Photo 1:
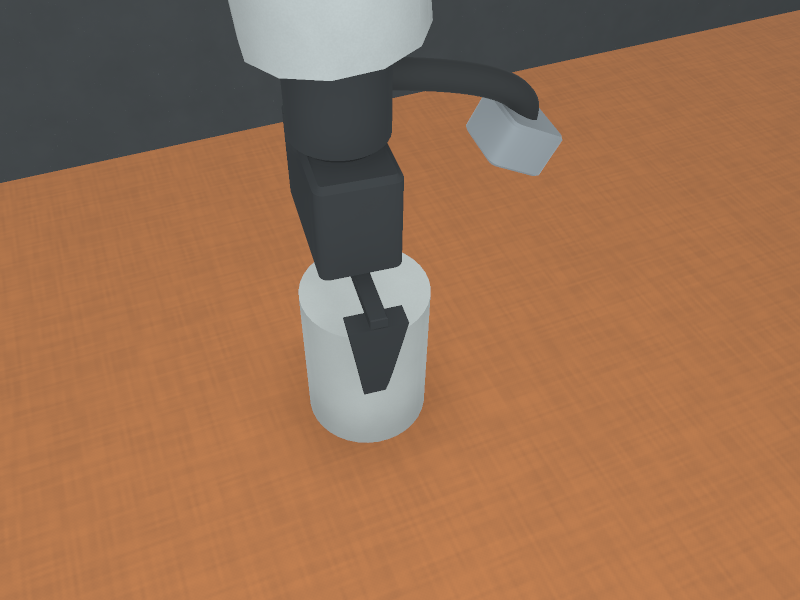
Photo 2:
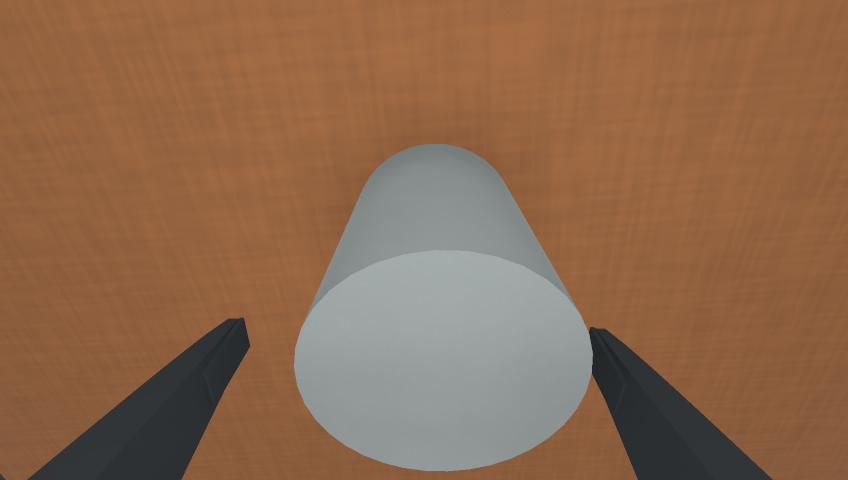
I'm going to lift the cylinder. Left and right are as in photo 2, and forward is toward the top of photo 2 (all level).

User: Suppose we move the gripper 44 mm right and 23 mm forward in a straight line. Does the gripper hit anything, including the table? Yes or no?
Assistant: Yes
